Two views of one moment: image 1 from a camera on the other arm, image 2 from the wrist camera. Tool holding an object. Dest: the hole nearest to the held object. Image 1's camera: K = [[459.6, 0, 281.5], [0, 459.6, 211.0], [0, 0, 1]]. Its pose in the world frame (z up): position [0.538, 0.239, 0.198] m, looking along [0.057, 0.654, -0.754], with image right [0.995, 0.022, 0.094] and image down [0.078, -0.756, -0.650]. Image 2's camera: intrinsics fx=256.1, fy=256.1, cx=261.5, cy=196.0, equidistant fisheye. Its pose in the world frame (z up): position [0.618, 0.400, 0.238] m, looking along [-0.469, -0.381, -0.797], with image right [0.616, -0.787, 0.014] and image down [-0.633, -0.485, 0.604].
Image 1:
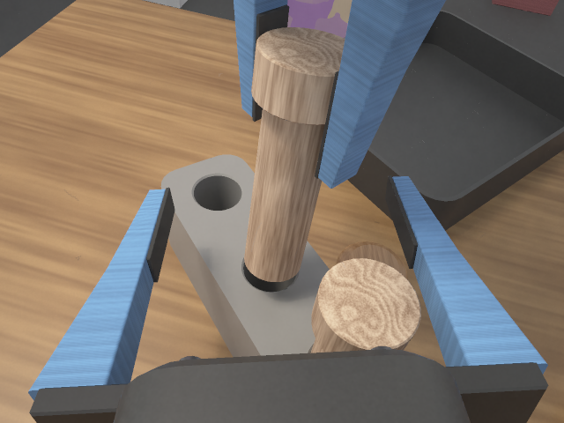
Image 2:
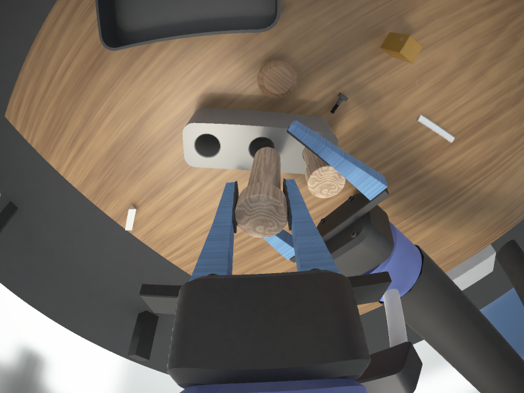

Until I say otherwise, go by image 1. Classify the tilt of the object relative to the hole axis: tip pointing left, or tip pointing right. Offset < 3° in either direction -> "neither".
neither

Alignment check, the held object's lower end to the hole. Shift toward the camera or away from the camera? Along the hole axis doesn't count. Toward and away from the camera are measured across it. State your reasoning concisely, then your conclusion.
Image 1: tip at (272, 263), hole at (270, 267)
Image 2: tip at (267, 158), hole at (262, 149)
Let g be the gap along the axis, d the offset away from image 1's camera, and s the offset to the right in image 1
s ≈ 0.4 mm
In image 1 it looks 1.5 mm out along the axis: 0.56 g + 0.83 d = 1.5
In image 2 it looks 7.6 mm out along the axis: 0.45 g - 0.62 d - 0.64 s = 7.6
Solving: g = 10.3 mm, d = -5.2 mm
=> away

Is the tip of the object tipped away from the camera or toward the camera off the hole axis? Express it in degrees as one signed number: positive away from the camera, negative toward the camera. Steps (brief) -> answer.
If it were straight, the object would be seen about 35° from end-on
It's seen about 42° from end-on
Its tail end leans 42 - 35 = 7° away from the camera, so its tip points toward the camera
=> -7

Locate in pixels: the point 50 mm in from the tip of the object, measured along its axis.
(293, 150)

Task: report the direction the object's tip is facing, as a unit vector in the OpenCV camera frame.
[-0.14, 0.74, 0.66]

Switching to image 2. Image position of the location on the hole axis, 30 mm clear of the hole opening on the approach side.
(262, 167)

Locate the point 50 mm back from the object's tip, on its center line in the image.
(264, 189)

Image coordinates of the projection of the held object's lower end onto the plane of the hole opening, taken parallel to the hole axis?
(266, 152)

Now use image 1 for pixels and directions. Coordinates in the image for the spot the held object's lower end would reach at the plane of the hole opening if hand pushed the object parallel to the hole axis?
(270, 278)

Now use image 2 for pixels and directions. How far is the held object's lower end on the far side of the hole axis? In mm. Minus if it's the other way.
3.4

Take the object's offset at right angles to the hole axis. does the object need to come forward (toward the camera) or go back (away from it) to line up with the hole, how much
forward, 3.4 mm
